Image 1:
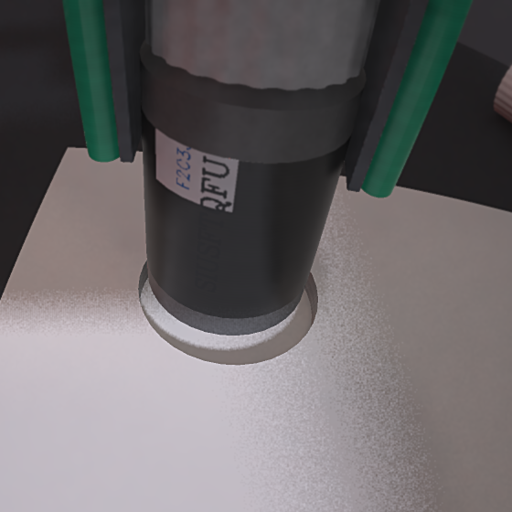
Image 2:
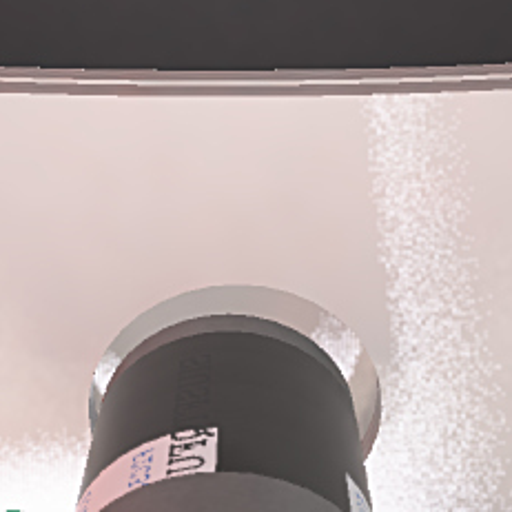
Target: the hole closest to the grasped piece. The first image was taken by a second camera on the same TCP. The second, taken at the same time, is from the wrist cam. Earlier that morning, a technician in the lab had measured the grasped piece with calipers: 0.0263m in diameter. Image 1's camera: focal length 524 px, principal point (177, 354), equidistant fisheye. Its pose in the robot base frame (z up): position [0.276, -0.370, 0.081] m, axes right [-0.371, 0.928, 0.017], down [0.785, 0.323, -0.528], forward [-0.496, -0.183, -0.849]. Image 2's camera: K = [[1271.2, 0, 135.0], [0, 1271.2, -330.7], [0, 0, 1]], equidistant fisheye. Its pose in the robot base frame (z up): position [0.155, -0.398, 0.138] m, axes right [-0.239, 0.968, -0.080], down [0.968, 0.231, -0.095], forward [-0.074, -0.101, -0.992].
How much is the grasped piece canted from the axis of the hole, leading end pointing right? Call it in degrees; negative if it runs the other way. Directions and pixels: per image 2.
0
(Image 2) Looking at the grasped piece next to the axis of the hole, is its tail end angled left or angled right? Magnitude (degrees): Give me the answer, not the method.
0 degrees
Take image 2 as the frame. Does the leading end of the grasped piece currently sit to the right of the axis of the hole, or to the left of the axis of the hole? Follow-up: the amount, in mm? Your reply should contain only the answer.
1 mm left
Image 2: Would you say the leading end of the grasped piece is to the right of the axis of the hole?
No
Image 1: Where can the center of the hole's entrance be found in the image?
(229, 286)
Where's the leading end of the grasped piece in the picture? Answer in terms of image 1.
(225, 278)
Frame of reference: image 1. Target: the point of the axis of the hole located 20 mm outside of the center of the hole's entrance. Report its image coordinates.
(242, 198)
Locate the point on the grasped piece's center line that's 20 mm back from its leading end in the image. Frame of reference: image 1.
(238, 187)
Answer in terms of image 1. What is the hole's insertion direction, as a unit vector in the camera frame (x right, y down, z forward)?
[-0.02, 0.53, 0.85]
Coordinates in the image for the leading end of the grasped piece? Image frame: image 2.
(227, 416)
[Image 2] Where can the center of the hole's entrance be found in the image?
(235, 413)
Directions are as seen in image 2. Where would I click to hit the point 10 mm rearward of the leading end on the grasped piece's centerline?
(225, 461)
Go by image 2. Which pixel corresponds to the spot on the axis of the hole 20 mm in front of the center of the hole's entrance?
(233, 509)
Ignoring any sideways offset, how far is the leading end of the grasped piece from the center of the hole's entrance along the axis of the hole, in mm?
2 mm
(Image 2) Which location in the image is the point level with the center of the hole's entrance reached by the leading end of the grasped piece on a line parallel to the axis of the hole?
(227, 409)
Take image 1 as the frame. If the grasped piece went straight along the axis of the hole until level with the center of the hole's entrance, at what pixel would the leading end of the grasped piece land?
(225, 284)
